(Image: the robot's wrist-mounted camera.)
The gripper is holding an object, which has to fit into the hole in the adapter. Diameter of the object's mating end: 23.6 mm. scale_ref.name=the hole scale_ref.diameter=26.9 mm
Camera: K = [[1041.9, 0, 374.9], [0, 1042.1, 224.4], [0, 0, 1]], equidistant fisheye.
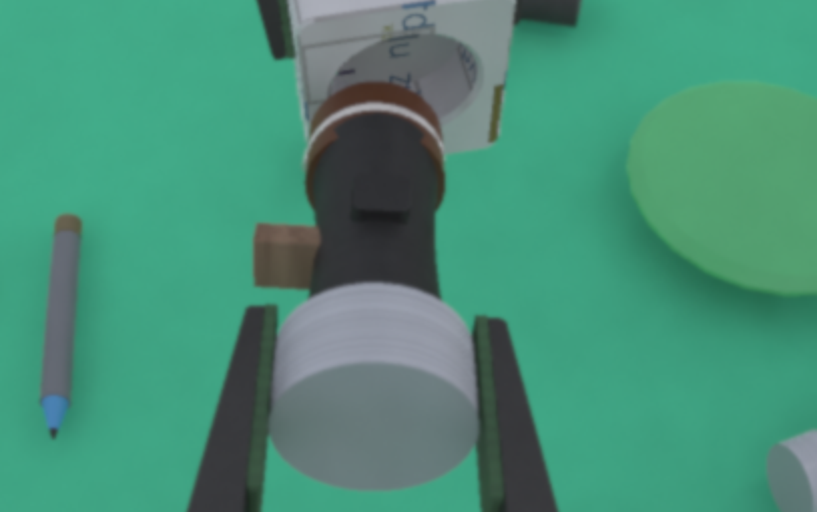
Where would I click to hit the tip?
[375, 133]

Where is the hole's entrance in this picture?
[406, 89]

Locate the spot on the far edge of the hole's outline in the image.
[416, 132]

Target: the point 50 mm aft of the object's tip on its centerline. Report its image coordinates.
[374, 341]

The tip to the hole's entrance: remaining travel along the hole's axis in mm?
6 mm

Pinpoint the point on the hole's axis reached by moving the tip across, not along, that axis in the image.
[412, 114]

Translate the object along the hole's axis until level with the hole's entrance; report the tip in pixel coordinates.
[369, 108]

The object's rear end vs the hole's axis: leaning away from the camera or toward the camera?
Toward

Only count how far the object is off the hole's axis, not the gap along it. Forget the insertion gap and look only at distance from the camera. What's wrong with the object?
Too far from the camera.

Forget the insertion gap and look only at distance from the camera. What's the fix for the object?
Move it toward the camera.

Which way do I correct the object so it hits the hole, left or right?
right

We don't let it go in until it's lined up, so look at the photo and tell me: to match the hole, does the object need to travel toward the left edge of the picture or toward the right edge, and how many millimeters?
Toward the right edge, 7 mm
